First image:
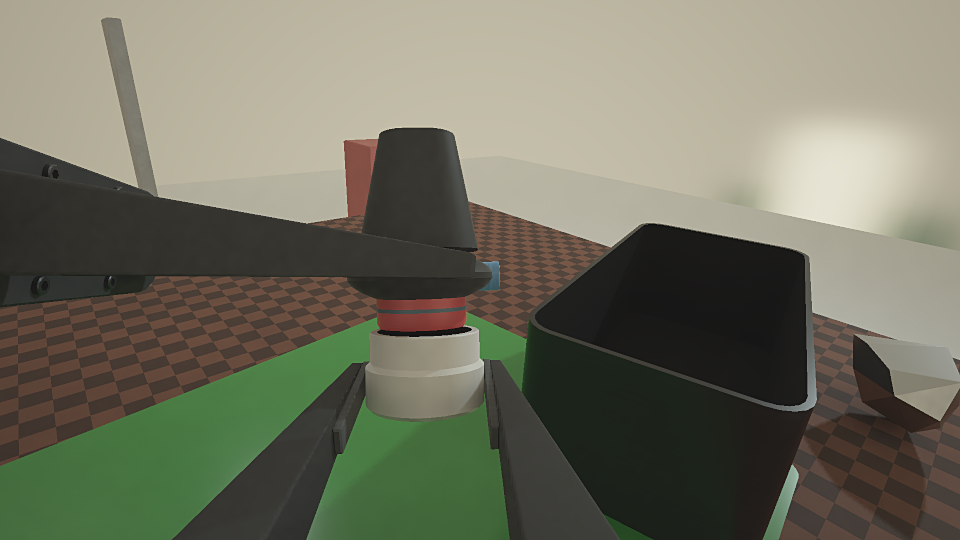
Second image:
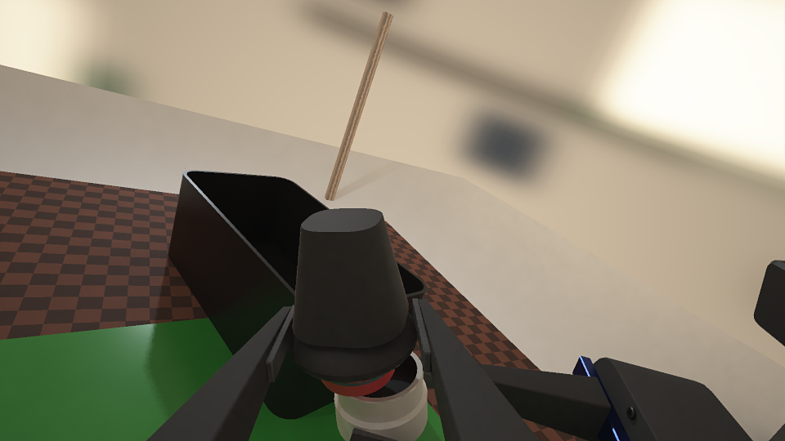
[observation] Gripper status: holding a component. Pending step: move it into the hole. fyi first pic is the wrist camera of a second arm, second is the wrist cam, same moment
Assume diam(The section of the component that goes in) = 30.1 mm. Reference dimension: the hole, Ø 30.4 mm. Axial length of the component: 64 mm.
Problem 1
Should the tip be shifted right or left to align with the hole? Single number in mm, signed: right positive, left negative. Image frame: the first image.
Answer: 1
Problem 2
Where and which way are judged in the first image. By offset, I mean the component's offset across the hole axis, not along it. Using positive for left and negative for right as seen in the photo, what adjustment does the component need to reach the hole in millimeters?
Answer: -1 mm
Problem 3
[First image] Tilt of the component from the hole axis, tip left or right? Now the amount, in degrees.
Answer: Right, 1 degree
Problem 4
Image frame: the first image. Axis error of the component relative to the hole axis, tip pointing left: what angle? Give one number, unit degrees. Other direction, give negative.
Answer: -1
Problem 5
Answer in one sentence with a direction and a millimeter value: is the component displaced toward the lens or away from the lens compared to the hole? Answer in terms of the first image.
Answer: It is displaced 8 mm away from the lens.
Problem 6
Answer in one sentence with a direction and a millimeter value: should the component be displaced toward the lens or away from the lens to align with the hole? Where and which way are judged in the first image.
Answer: It should be displaced 8 mm toward the lens.
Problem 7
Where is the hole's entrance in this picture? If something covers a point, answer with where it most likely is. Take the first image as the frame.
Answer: (425, 330)
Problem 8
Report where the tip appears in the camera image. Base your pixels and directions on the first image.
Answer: (422, 326)
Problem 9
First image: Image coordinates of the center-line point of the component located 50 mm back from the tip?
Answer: (419, 179)
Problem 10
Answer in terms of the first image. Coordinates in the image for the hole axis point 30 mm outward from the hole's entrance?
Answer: (423, 237)
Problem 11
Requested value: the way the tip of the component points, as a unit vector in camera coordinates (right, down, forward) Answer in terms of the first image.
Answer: [0.02, 1.00, -0.01]
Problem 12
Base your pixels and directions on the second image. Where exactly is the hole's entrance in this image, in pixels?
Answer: (379, 369)
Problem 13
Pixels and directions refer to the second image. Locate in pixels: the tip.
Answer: (358, 369)
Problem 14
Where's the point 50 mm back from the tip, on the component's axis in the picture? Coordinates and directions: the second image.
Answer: (346, 255)
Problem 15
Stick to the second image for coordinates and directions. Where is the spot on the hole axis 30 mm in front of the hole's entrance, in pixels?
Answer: (374, 303)
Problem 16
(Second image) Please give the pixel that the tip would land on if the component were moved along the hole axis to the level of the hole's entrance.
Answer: (358, 370)
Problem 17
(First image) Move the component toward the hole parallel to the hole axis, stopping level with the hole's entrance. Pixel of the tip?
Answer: (422, 327)
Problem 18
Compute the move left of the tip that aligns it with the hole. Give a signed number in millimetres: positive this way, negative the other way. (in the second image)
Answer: -8
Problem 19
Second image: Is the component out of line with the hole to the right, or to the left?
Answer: left
